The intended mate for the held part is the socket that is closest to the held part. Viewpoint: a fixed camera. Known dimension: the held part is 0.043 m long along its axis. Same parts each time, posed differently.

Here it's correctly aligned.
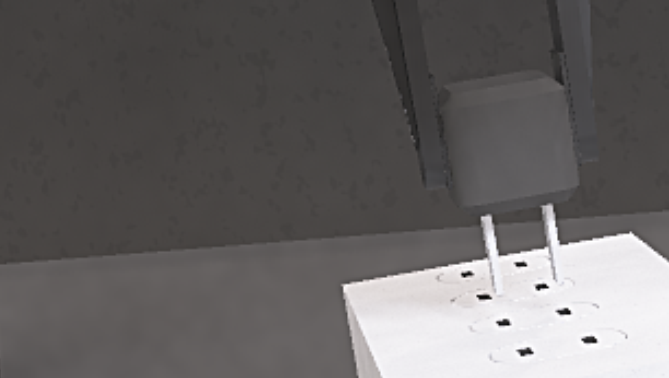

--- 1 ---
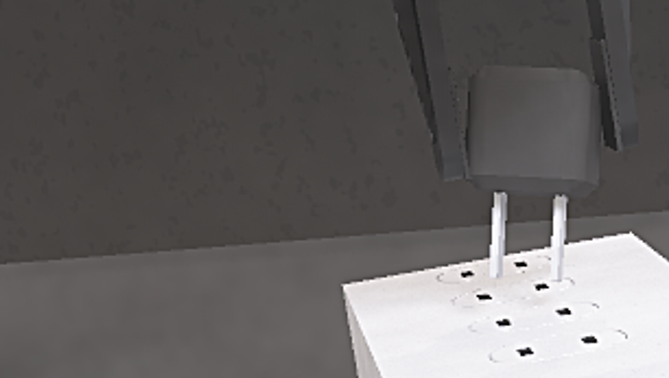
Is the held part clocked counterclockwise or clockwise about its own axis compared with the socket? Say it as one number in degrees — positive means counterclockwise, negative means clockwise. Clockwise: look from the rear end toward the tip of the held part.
-17

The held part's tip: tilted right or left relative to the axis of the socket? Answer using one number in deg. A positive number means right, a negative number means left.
-13

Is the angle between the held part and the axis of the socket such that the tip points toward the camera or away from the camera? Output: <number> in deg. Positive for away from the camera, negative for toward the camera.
-10

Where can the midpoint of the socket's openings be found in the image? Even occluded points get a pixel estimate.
(533,317)

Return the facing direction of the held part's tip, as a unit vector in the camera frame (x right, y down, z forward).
[-0.06, 1.00, -0.02]

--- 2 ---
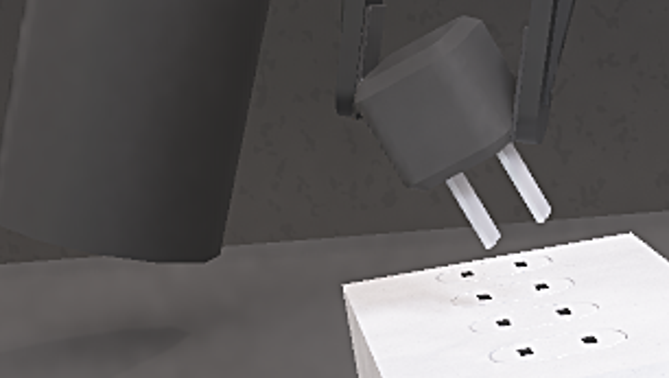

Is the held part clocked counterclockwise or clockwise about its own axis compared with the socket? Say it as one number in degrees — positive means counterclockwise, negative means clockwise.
-25

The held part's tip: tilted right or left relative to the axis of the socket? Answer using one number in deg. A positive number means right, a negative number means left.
21

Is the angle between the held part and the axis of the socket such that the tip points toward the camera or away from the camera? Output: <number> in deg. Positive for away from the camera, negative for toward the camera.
2

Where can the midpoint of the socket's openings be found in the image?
(533,317)

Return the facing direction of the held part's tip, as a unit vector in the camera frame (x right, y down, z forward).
[0.51, 0.84, 0.19]

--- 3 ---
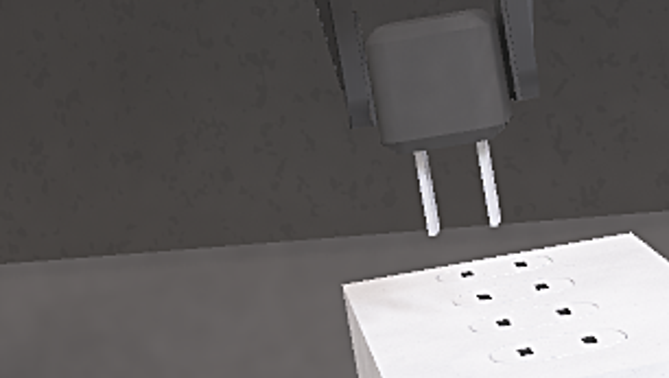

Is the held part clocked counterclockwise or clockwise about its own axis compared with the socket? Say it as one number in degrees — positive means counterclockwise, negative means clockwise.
-13

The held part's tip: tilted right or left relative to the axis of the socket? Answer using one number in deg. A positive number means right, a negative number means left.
1

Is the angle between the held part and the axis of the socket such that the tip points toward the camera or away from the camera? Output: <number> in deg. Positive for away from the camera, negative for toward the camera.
-2

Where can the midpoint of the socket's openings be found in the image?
(533,317)

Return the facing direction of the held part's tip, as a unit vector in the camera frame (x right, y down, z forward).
[0.17, 0.98, 0.13]

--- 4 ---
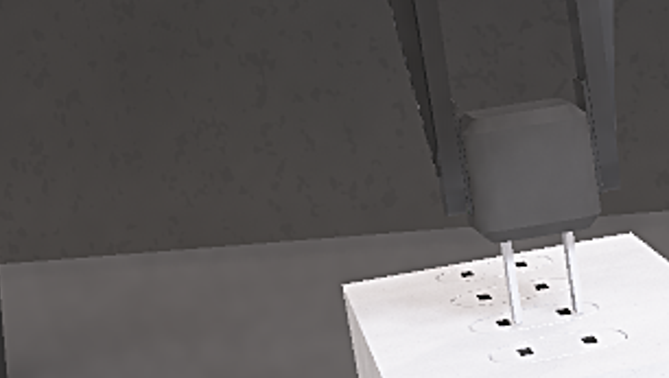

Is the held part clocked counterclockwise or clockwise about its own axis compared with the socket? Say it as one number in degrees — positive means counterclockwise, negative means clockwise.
0

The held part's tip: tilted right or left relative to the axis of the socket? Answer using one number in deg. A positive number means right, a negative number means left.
-1

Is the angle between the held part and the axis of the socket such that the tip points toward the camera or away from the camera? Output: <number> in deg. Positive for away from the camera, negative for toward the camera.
-2

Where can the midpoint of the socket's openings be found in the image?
(533,317)

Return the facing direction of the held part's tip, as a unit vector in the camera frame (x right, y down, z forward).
[0.15, 0.98, 0.13]

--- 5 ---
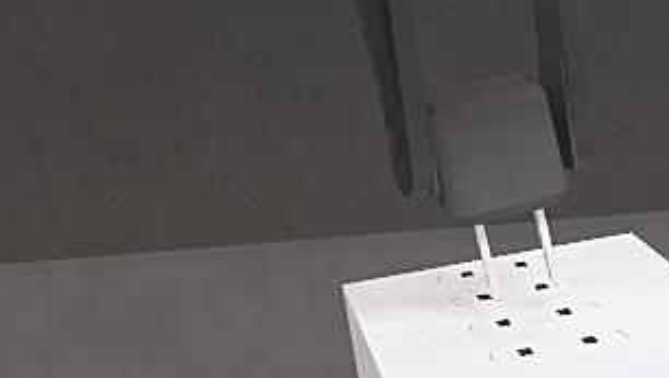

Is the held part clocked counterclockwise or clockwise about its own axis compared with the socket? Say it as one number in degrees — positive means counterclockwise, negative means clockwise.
-1

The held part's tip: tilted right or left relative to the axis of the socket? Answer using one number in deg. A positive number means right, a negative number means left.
4

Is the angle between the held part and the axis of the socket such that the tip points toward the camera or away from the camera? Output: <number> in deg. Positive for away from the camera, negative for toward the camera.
3

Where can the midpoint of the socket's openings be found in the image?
(533,317)

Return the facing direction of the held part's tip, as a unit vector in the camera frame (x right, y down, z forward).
[0.23, 0.95, 0.21]
